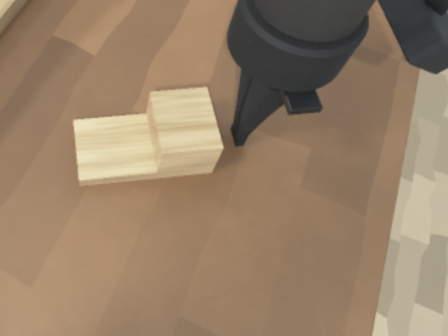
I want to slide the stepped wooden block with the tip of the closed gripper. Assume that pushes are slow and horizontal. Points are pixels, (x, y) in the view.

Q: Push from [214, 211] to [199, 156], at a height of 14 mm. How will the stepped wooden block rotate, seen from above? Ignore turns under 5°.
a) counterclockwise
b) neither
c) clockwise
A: a
